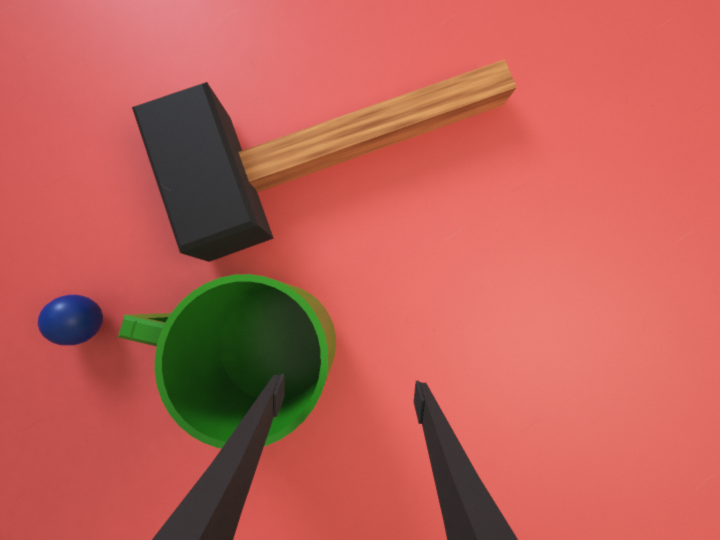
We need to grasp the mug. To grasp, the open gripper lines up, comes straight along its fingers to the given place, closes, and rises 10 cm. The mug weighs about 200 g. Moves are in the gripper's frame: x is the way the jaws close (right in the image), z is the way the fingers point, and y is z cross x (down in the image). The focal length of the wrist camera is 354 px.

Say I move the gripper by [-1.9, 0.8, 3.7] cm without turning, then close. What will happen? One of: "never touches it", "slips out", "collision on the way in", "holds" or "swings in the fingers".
holds

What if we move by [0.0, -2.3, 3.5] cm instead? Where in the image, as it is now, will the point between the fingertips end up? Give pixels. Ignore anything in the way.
[353, 312]

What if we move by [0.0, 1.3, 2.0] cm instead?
[349, 388]

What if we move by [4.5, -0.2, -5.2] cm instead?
[487, 483]

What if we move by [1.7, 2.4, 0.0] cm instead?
[384, 434]

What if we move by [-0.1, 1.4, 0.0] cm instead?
[346, 414]

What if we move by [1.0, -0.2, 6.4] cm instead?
[368, 327]

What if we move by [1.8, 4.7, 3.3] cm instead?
[378, 429]

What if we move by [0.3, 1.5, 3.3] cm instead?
[354, 377]
